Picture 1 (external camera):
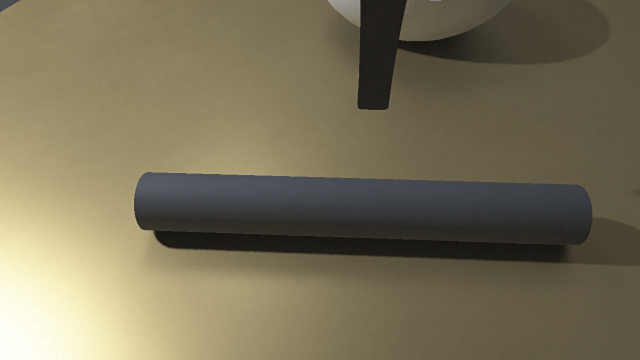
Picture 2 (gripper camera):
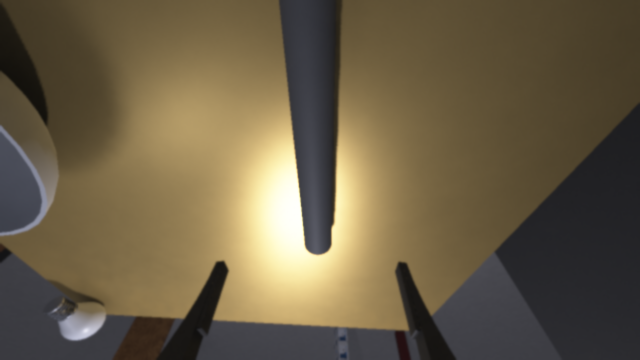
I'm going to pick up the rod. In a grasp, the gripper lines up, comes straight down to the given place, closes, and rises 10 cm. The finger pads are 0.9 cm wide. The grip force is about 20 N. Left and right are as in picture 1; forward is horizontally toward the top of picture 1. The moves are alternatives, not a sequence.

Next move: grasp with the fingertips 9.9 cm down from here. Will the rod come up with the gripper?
Yes

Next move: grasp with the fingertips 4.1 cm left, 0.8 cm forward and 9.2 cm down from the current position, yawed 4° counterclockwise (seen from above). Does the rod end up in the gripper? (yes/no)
yes

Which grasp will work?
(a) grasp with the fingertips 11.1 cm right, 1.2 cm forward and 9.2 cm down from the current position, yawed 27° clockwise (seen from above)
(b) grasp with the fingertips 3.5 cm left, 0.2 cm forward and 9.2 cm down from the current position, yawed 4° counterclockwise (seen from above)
(b)

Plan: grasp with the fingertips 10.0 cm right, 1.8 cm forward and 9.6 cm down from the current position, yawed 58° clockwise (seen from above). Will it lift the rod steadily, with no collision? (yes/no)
no

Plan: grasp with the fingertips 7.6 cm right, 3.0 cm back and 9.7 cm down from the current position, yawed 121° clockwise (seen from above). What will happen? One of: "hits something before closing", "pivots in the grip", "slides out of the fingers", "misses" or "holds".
hits something before closing

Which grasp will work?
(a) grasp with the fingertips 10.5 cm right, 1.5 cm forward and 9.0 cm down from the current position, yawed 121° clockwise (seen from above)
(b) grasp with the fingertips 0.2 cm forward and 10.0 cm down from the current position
(b)

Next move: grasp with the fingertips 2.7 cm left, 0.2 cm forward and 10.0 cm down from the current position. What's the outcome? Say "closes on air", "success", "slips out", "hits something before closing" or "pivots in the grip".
success
